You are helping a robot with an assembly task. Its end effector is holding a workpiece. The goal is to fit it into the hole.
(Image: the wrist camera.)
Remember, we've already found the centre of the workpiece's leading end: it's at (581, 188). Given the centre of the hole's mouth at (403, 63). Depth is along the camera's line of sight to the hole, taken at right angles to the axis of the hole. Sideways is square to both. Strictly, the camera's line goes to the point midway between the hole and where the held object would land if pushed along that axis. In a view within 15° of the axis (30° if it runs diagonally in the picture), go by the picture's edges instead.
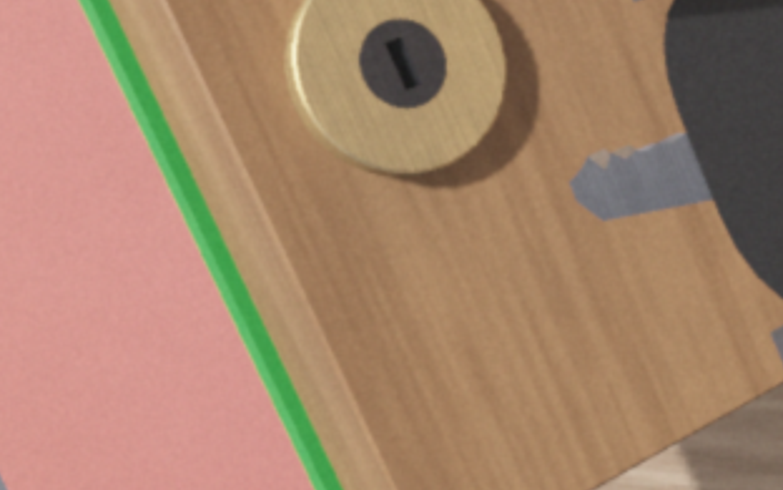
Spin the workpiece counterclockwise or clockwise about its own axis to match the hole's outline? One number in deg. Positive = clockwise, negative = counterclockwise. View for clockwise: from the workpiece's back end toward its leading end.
0
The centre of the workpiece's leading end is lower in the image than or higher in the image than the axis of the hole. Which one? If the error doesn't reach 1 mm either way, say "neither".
lower
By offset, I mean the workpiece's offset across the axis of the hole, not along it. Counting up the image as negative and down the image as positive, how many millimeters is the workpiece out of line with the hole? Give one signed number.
+19 mm
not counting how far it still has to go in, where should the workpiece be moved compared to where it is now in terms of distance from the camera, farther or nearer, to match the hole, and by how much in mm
farther, 17 mm
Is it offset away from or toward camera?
Toward
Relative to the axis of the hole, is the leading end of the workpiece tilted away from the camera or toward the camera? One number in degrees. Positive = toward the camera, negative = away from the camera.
5
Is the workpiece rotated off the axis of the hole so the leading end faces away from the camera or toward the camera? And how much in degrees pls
5° toward
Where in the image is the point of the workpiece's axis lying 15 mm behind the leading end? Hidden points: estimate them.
(671, 167)
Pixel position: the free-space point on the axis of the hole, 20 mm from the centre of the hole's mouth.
(451, 37)
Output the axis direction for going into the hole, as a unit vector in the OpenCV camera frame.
[-0.46, 0.01, 0.89]
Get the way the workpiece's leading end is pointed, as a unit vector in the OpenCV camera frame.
[-0.54, 0.04, 0.84]
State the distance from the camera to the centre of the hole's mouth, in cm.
21.7 cm
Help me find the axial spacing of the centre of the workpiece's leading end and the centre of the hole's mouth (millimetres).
78
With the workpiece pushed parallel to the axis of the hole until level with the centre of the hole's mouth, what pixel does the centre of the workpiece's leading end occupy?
(348, 243)
